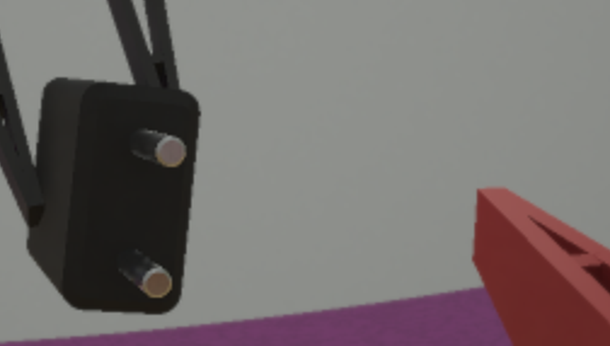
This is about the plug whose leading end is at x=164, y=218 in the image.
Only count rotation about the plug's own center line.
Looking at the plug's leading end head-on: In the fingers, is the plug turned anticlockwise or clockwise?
Clockwise

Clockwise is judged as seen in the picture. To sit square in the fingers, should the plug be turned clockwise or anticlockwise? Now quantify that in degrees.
17 degrees anticlockwise

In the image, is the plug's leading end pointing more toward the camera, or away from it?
Toward
